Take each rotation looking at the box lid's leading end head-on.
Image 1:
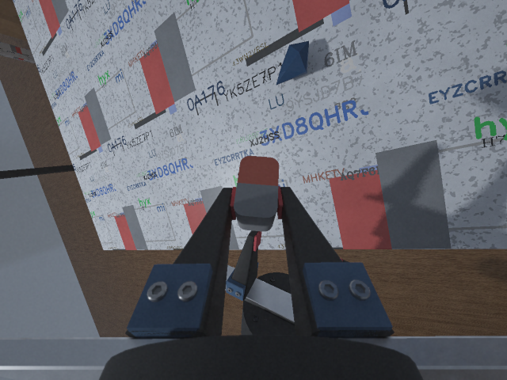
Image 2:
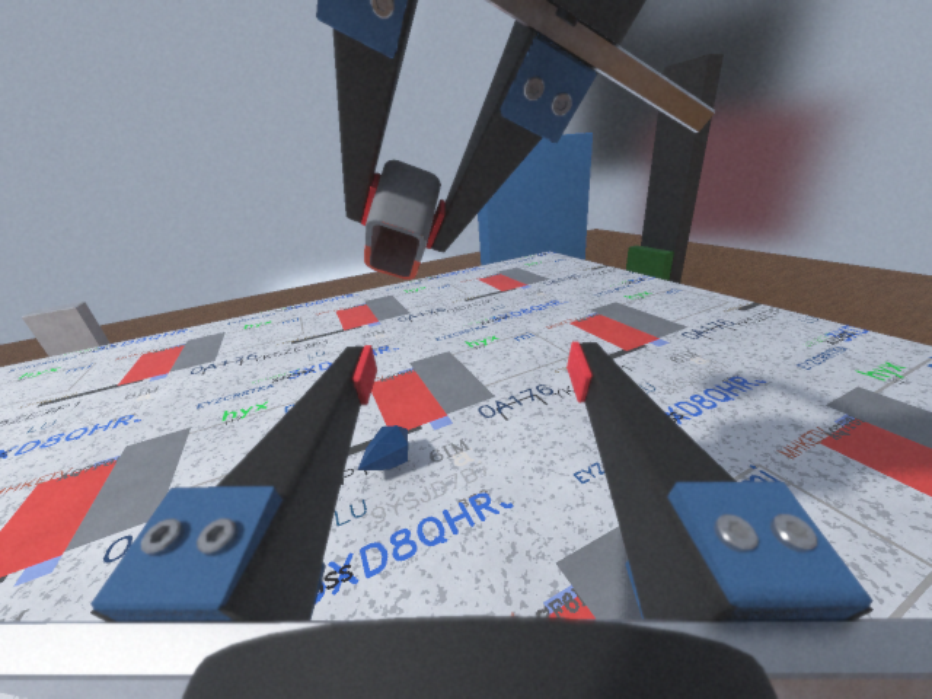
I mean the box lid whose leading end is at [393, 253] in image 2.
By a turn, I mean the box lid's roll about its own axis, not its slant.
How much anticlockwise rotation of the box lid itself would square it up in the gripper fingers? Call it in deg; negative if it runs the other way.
-6

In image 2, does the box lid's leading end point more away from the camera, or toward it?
Toward

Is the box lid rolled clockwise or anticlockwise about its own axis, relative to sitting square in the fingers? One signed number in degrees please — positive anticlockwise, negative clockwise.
+6
